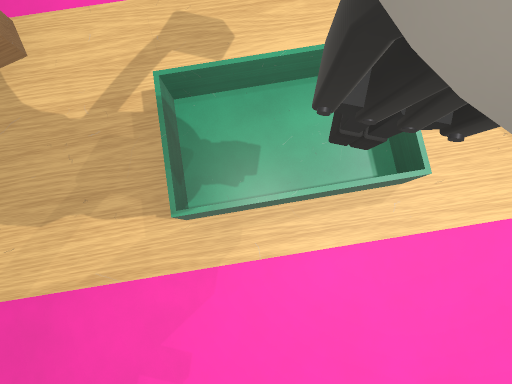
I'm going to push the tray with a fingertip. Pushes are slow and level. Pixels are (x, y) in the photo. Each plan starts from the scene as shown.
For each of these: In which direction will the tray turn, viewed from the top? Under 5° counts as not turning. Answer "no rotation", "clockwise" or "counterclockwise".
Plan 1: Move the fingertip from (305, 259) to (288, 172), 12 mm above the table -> no rotation
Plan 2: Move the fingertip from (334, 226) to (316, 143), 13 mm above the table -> counterclockwise
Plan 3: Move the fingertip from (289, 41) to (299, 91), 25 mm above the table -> clockwise
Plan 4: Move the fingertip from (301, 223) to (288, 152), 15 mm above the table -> no rotation
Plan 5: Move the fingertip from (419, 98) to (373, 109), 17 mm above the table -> no rotation
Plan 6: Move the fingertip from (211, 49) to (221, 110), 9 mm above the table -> counterclockwise
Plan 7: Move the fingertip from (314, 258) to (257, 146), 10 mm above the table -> clockwise
